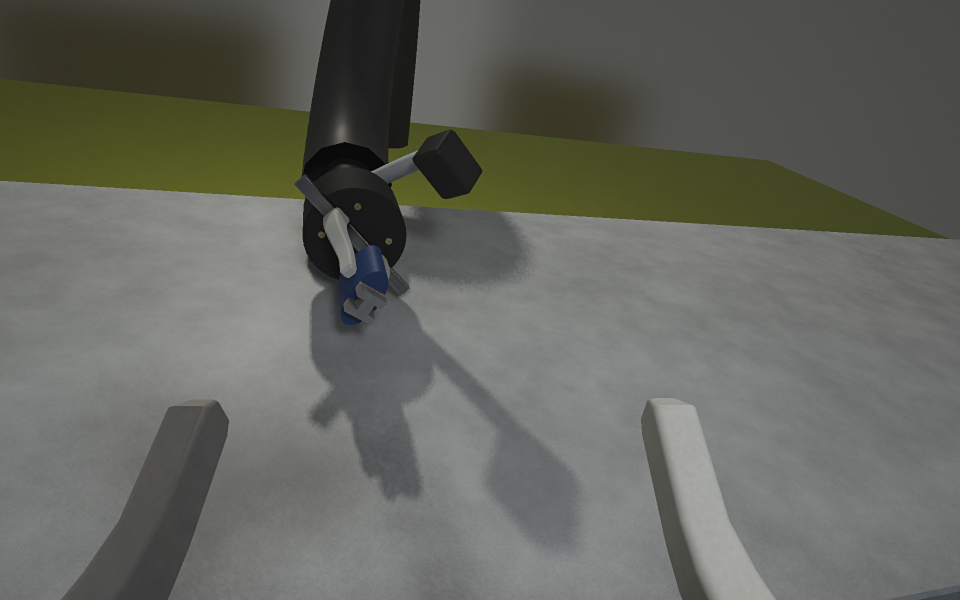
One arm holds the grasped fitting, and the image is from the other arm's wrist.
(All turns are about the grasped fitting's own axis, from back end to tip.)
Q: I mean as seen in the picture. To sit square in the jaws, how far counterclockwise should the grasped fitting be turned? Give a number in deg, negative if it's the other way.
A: -16
